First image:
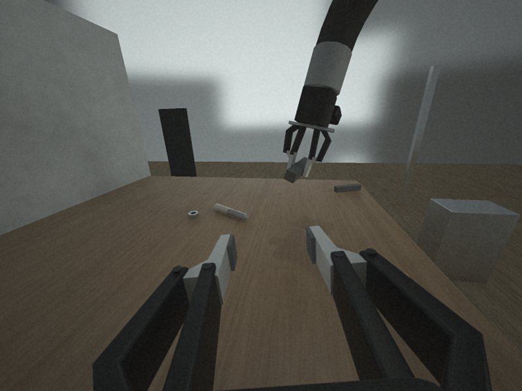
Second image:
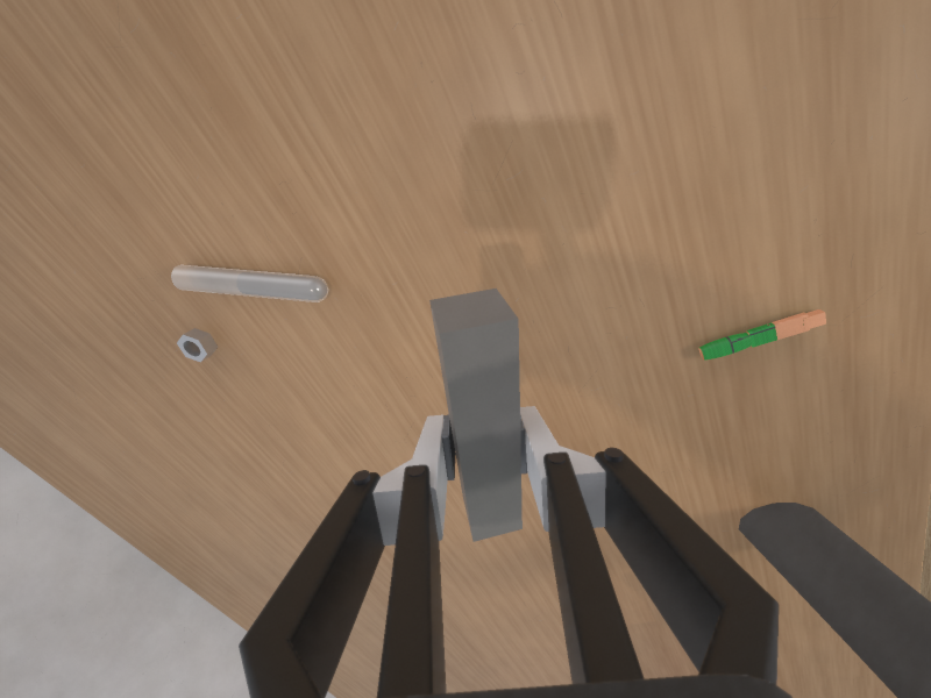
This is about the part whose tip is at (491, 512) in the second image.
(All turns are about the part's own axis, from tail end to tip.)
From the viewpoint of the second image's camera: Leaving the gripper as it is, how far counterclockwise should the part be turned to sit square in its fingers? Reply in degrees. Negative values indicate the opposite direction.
-10
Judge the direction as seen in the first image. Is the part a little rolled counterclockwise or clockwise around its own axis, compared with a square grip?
clockwise
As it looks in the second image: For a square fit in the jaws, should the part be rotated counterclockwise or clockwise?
clockwise
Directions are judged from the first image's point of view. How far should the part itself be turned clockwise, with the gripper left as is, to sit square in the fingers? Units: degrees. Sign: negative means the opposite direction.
-10
